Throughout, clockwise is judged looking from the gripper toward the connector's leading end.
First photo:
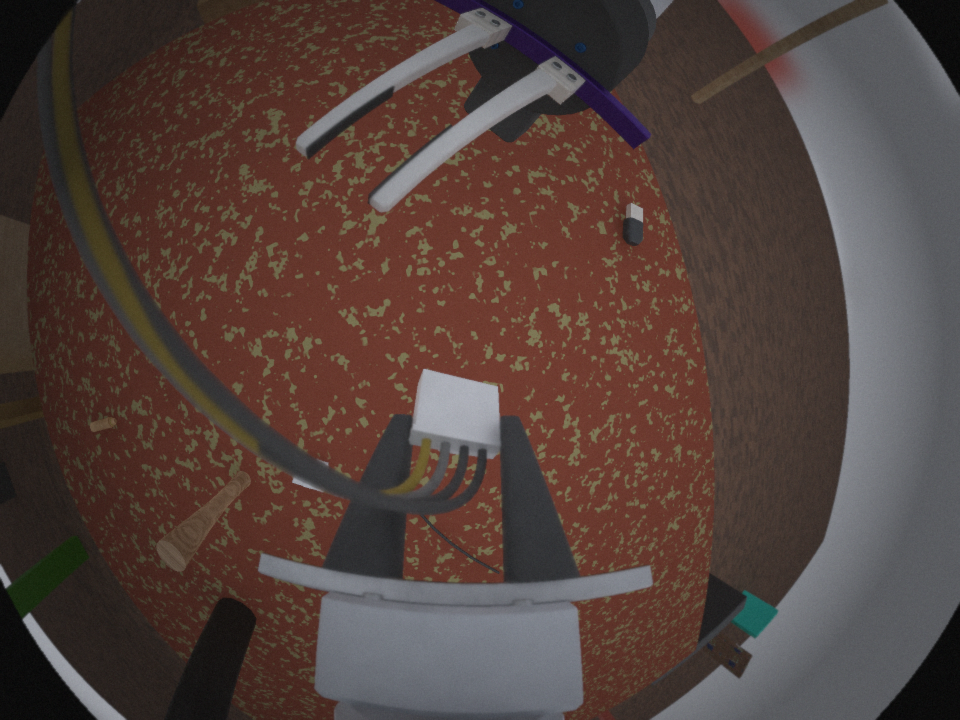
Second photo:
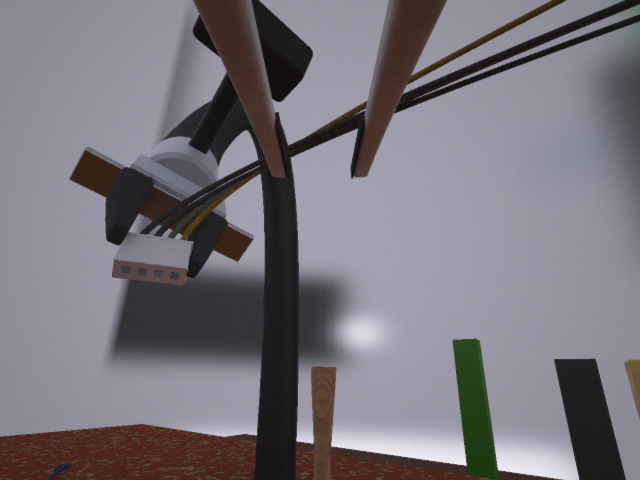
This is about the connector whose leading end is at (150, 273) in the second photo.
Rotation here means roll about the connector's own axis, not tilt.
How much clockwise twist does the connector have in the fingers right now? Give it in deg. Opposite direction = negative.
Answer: +20
